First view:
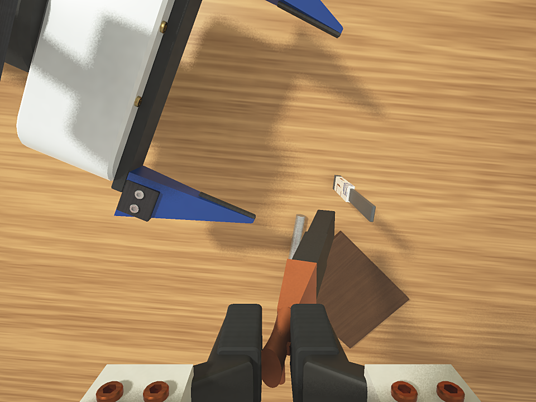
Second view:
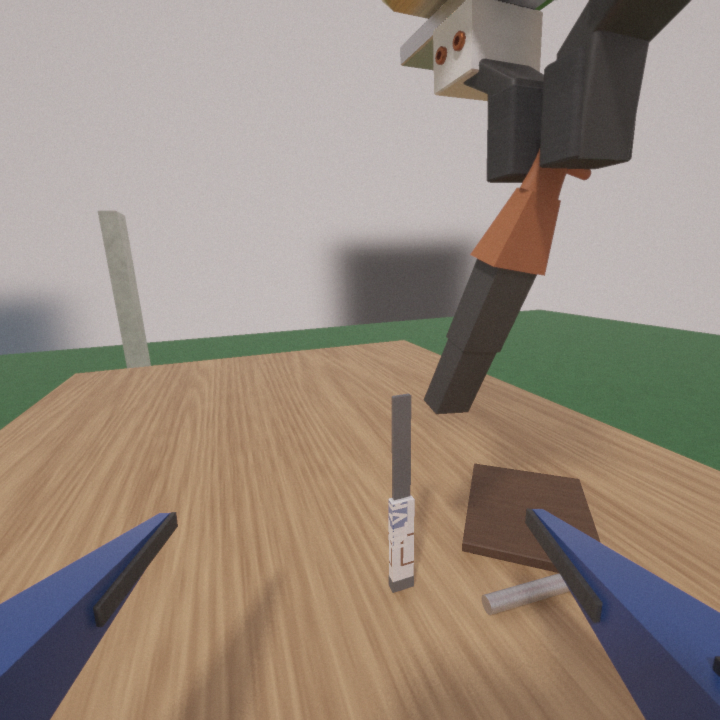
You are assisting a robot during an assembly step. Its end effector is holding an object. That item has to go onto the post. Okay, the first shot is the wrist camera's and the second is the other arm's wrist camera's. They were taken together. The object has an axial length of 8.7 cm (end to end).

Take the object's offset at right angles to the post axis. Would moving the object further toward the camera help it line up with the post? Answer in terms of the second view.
No
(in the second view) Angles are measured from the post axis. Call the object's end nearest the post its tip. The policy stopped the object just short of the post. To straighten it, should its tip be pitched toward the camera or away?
Its tip should be pitched toward the camera.
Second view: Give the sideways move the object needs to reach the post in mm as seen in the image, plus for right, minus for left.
-16.5 mm
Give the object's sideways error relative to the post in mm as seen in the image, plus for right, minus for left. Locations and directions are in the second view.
+16.5 mm
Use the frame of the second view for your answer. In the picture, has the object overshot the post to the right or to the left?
It has overshot to the right.
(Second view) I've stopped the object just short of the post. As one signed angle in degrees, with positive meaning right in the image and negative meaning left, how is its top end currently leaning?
18.0°
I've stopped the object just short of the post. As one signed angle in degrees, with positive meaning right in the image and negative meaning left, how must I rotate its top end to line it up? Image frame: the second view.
-18.0°
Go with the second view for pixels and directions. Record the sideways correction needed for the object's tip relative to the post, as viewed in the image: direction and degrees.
Right, 18.0°
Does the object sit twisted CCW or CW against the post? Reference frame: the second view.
It sits twisted 6.1° CCW.
